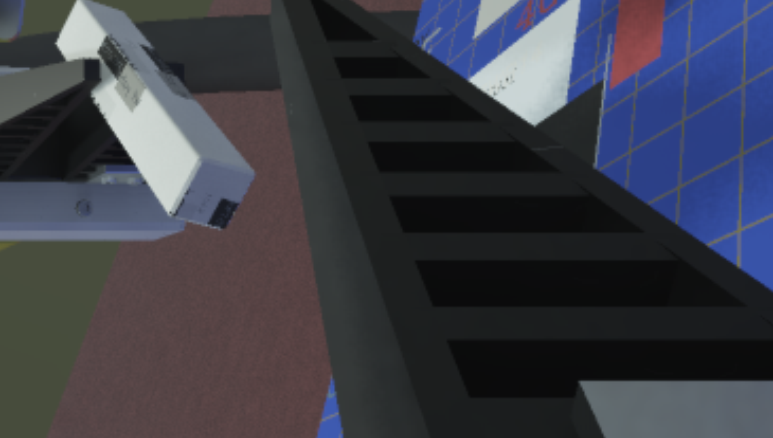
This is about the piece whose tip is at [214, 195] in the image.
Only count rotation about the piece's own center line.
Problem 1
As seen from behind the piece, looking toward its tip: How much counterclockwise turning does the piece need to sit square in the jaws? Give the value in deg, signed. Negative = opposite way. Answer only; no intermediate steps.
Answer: -15
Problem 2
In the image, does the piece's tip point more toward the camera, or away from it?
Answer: toward
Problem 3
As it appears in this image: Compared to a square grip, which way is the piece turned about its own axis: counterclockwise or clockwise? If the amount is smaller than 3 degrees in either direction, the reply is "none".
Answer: clockwise
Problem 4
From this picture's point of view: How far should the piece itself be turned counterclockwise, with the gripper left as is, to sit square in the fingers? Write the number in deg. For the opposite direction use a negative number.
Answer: 15
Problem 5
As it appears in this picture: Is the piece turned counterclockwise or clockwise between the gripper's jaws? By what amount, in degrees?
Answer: 15 degrees clockwise
